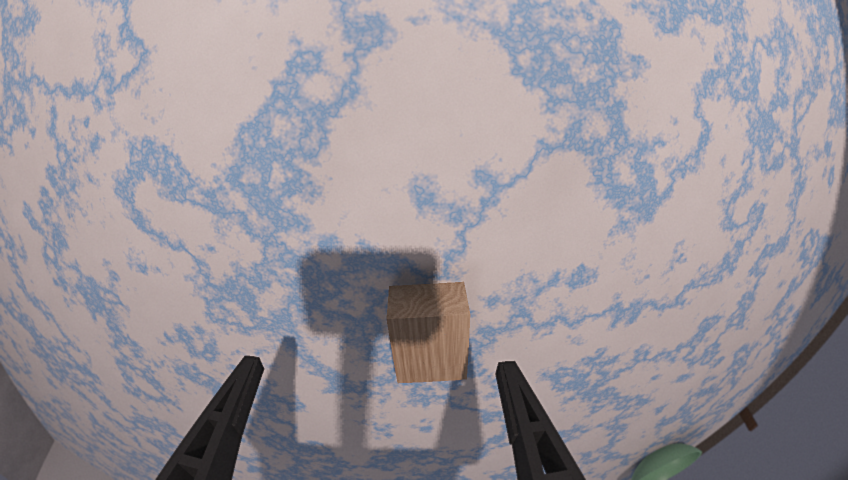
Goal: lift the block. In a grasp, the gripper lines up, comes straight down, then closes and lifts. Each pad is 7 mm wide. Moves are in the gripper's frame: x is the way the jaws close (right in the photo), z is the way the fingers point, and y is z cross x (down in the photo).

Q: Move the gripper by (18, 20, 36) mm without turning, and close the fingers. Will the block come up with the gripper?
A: No

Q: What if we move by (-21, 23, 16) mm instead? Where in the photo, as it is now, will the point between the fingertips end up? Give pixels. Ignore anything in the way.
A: (334, 372)

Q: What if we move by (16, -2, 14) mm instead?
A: (421, 338)

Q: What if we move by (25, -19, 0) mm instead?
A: (451, 332)

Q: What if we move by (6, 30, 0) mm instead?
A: (395, 413)

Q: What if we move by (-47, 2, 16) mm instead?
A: (263, 335)

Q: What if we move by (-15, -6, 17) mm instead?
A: (338, 323)
